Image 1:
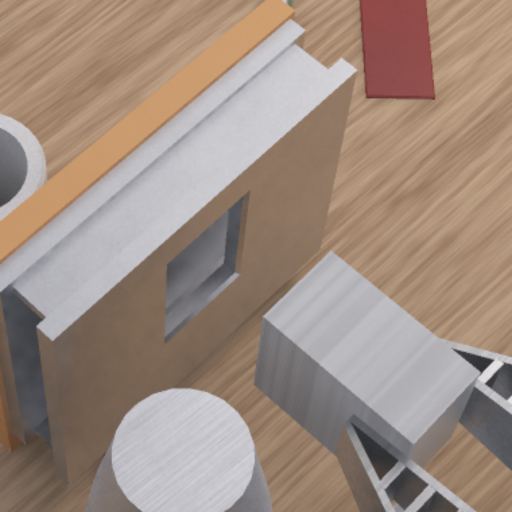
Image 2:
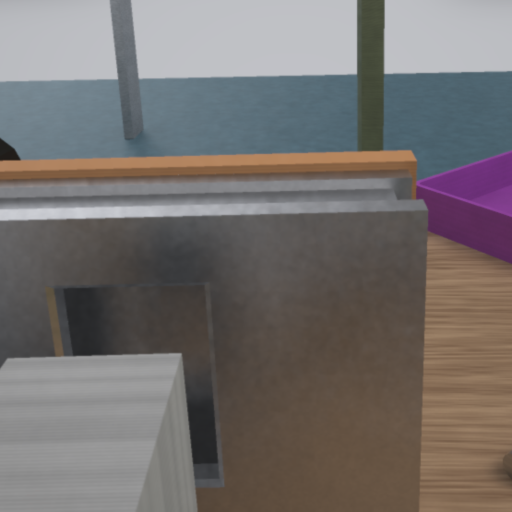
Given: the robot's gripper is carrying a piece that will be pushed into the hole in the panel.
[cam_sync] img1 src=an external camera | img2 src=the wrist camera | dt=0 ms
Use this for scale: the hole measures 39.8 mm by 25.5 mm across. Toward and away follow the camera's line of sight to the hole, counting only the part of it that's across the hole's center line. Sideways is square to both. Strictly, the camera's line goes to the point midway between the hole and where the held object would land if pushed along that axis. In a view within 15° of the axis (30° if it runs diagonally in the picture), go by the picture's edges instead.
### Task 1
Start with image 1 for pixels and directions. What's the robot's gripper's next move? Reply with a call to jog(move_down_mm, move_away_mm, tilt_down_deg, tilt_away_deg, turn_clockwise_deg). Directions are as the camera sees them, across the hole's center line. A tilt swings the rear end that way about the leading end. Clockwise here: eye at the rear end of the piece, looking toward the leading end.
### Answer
jog(4.1, 3.7, 0, 0, 1)
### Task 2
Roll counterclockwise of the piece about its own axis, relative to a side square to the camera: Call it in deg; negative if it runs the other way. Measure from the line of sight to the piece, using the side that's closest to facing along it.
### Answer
-22.6
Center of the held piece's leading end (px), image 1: (291, 319)
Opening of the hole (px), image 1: (205, 269)
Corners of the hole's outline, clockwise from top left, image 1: (169, 263), (247, 194), (237, 275), (167, 340)
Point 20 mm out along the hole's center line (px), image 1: (267, 322)
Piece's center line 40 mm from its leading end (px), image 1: (425, 432)
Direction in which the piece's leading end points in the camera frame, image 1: [-0.73, -0.60, 0.33]
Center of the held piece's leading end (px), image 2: (111, 472)
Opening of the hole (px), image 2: (139, 391)
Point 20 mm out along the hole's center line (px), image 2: (107, 477)
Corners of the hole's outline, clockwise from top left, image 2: (51, 291), (203, 287), (218, 482), (80, 485)
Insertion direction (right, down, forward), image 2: [0.01, -0.29, 0.96]
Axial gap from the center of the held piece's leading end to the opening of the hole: 24.7 mm
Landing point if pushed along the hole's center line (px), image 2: (149, 366)
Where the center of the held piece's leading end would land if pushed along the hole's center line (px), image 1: (213, 253)
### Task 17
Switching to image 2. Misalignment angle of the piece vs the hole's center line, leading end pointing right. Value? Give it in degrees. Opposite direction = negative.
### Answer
-0.2
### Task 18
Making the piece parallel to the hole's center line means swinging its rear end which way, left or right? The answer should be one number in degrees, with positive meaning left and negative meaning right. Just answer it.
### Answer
0.2
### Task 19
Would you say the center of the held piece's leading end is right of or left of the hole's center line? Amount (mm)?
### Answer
Right, 0.3 mm
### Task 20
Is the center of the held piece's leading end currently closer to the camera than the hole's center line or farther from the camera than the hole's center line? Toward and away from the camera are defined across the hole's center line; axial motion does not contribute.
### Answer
Closer
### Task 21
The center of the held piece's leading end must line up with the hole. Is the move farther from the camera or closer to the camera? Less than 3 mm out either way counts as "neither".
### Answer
Farther
